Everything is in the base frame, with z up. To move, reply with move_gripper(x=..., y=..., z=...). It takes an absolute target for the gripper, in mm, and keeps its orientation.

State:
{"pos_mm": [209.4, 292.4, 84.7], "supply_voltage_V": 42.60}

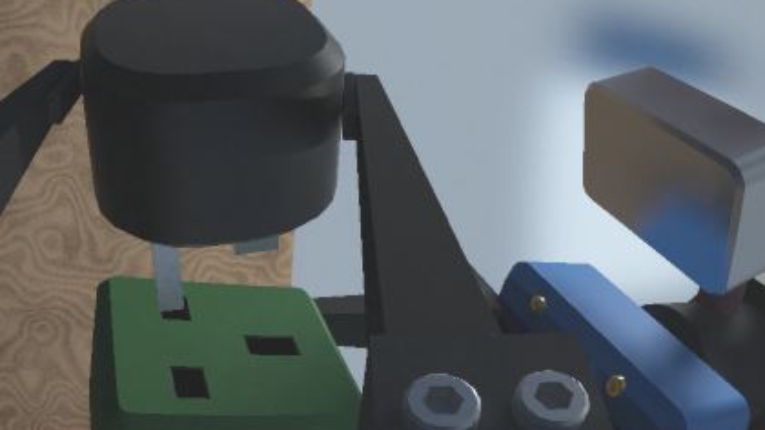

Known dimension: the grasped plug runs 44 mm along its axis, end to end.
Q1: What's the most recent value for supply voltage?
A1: 42.60 V
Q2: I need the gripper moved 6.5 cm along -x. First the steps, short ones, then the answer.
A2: Now at [209.4, 292.4, 84.7]
Move by [-65.0, 0.0, 0.0]
x: 209.4 - 65.0 = 144.4
y: 292.4 + 0.0 = 292.4
z: 84.7 + 0.0 = 84.7
Answer: move_gripper(x=144.4, y=292.4, z=84.7)
